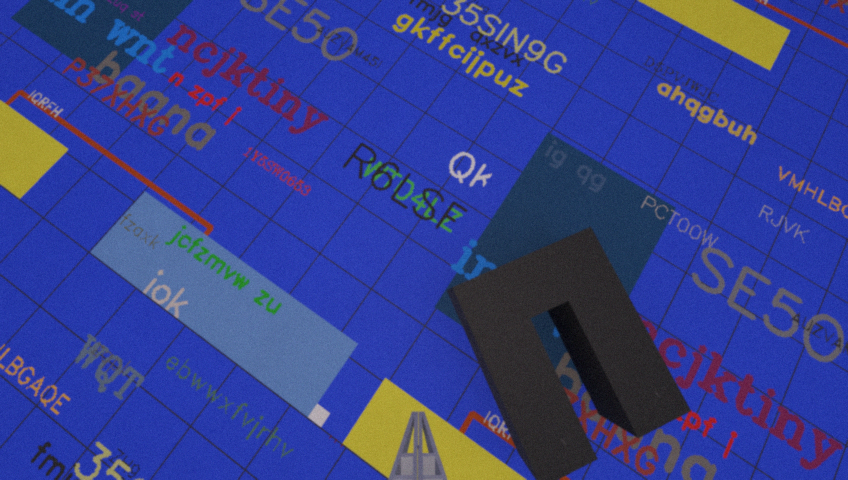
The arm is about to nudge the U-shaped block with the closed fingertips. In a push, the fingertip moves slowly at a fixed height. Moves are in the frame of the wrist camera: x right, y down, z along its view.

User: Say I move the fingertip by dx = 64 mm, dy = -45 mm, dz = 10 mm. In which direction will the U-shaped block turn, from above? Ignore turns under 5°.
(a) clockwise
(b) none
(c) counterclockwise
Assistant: a

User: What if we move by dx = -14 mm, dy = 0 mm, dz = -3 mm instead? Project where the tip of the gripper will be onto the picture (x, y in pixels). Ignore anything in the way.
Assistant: (387, 419)
